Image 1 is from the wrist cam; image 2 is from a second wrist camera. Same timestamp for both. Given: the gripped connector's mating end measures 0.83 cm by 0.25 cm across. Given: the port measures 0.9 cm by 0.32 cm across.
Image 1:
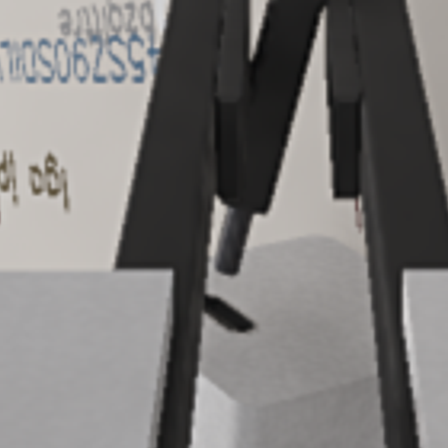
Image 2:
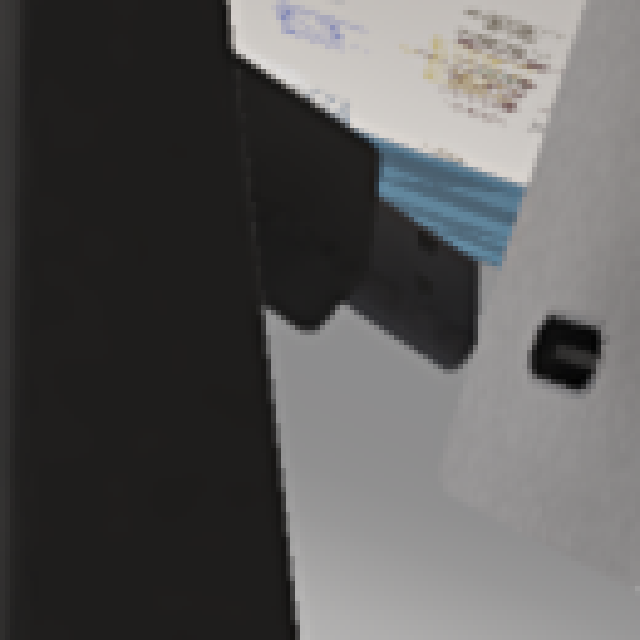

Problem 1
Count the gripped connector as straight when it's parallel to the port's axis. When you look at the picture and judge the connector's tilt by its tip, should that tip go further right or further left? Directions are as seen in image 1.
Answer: The tip should go further right.
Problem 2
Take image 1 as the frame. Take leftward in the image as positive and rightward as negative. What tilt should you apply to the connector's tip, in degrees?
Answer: -10.8°
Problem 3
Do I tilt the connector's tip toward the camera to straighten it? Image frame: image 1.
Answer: No.
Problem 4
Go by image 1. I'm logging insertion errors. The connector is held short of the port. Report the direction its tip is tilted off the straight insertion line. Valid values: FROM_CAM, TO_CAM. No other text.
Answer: TO_CAM
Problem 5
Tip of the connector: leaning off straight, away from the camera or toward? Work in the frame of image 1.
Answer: Toward
